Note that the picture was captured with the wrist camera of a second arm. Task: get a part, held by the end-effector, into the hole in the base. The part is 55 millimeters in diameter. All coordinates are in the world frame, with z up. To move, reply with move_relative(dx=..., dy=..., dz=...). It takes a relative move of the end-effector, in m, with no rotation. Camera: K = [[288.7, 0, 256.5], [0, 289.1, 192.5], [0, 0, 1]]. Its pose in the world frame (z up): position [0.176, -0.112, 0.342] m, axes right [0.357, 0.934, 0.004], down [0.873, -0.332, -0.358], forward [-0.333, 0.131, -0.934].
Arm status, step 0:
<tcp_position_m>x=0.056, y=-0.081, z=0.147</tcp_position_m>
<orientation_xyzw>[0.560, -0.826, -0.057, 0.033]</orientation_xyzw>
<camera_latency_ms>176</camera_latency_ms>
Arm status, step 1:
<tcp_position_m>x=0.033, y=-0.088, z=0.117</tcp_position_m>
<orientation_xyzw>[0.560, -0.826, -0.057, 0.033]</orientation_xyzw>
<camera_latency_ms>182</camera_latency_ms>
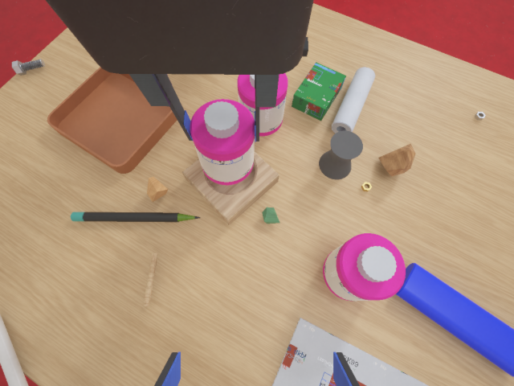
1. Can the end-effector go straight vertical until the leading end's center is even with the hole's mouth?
move_relative(dx=0.000, dy=0.000, dz=-0.019)

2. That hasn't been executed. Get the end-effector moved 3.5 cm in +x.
move_relative(dx=0.035, dy=0.000, dz=0.000)
